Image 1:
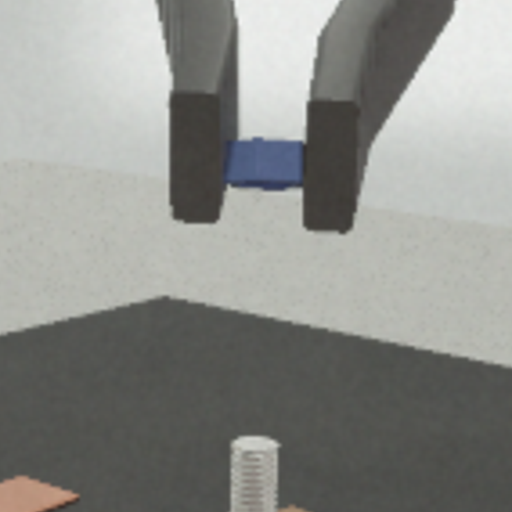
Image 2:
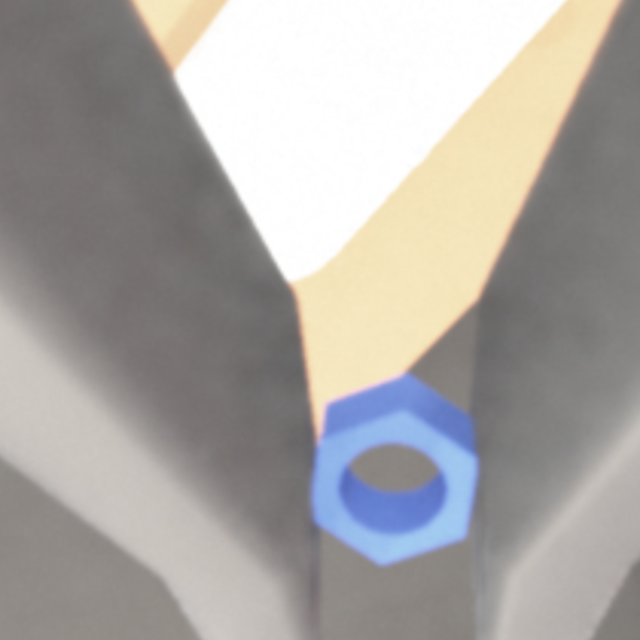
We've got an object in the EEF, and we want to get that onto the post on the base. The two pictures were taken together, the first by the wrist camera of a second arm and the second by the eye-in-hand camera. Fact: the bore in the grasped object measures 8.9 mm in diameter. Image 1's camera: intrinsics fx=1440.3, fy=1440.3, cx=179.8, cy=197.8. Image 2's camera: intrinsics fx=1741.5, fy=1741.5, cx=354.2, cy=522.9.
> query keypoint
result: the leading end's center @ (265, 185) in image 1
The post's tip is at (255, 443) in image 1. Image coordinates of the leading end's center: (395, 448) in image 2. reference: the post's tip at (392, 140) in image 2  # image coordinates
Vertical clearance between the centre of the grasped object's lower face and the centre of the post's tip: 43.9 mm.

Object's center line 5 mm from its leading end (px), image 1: (266, 155)
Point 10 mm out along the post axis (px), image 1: (257, 385)
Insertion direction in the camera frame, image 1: [-0.03, 0.99, 0.15]
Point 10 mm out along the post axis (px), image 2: (393, 199)
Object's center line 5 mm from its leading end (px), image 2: (393, 478)
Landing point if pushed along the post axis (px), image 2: (392, 147)
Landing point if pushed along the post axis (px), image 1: (254, 444)
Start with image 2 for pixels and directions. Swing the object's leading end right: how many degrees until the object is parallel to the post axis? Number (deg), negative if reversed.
-2
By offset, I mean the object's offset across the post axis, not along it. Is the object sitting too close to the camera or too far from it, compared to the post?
Too far
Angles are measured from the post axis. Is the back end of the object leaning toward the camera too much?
Yes
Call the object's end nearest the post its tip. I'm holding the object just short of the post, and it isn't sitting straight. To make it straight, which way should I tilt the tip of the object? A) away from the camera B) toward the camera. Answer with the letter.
B
